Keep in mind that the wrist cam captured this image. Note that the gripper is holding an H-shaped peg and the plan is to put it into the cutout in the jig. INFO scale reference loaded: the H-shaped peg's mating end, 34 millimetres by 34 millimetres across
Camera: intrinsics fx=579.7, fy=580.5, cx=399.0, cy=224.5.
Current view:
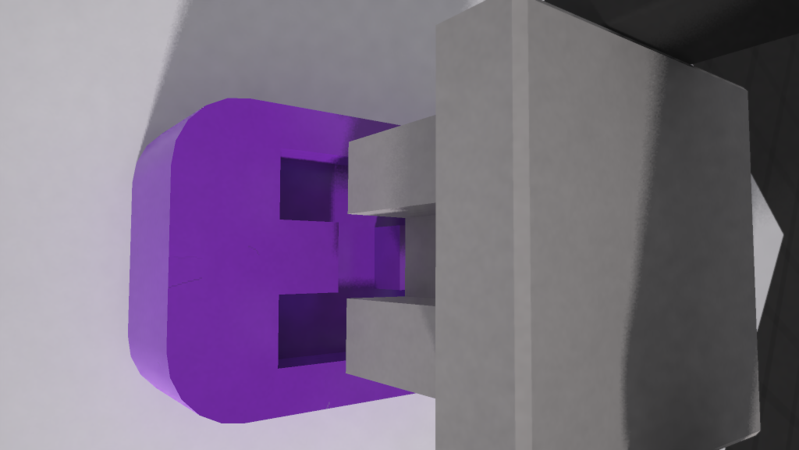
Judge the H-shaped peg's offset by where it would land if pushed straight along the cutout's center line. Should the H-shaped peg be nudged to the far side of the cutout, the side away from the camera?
No
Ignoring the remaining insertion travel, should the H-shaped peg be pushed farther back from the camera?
No.
